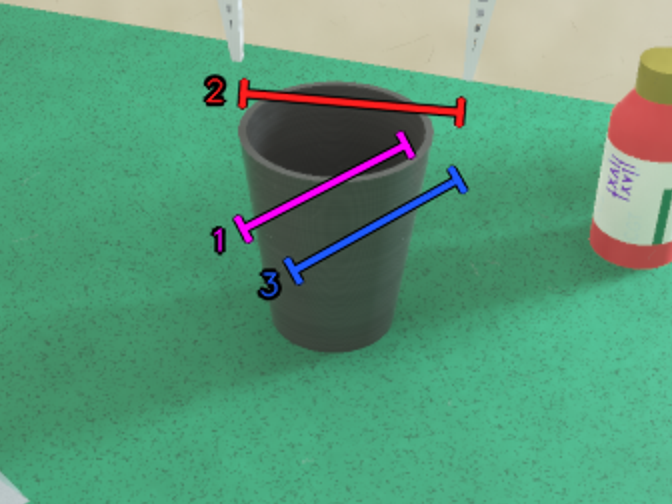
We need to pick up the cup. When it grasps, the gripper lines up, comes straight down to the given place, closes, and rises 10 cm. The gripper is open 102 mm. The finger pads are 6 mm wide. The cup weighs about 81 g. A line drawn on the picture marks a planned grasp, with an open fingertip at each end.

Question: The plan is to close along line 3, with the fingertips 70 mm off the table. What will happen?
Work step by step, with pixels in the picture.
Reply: Open fingertips: (293, 270) and (457, 179)
Way in: clear.
The fingers overlap it by 33 mm from their tips.
They meet a corner or a slope.
That's too steep for friction to hold.
Answer: It slips out as the fingers close.
